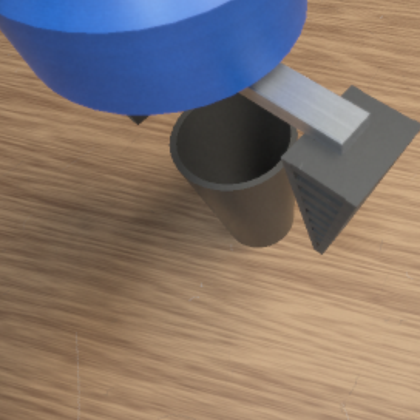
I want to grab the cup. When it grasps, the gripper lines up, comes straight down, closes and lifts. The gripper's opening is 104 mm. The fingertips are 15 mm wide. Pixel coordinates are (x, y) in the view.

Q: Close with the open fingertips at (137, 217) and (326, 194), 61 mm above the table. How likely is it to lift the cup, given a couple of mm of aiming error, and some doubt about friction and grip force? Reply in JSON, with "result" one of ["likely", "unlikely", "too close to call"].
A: {"result": "too close to call"}
